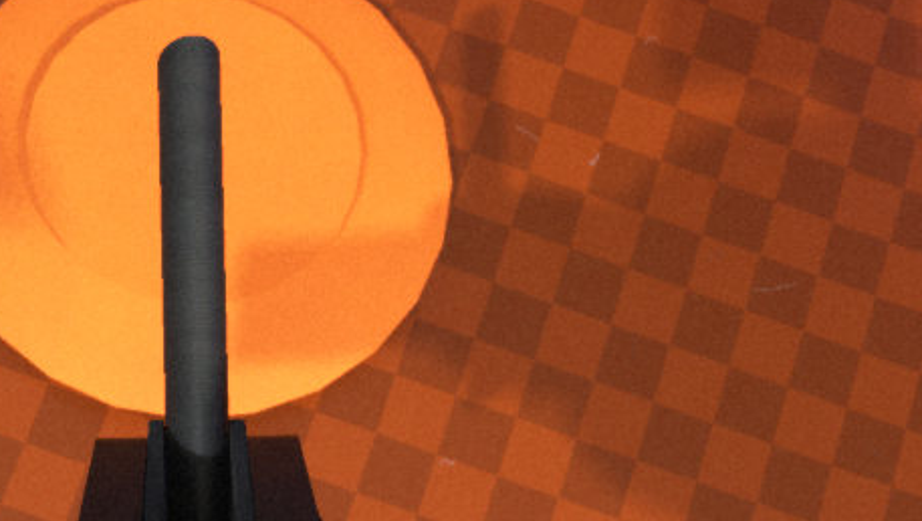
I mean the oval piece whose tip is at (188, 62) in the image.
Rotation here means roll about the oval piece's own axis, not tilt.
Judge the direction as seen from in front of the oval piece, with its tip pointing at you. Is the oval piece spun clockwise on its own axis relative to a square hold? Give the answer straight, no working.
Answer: No
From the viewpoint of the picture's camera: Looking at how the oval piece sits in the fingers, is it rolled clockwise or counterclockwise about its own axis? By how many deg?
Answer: 8° clockwise
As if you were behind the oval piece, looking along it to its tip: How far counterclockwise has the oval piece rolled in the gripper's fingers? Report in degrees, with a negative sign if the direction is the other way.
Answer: -8
